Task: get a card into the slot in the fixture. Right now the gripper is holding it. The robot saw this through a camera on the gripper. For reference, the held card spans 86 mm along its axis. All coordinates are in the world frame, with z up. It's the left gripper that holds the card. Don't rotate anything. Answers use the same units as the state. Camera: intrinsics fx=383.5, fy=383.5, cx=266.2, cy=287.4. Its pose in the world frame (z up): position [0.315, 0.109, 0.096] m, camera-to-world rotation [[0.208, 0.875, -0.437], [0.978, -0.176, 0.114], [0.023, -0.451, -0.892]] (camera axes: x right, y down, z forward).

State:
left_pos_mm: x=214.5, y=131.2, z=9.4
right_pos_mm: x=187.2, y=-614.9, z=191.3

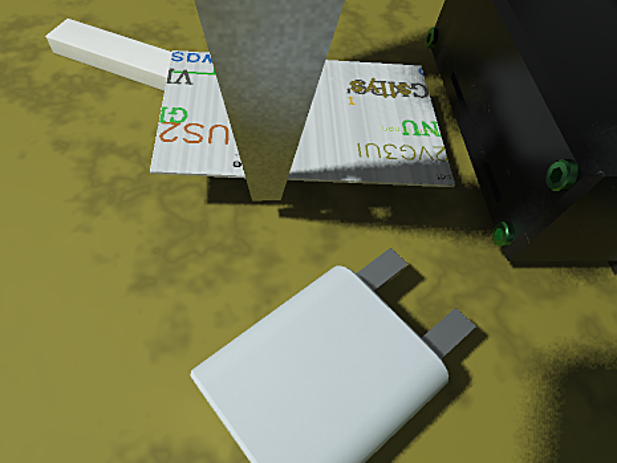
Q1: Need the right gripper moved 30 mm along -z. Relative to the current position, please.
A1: x=0.0, y=0.0, z=-30.0
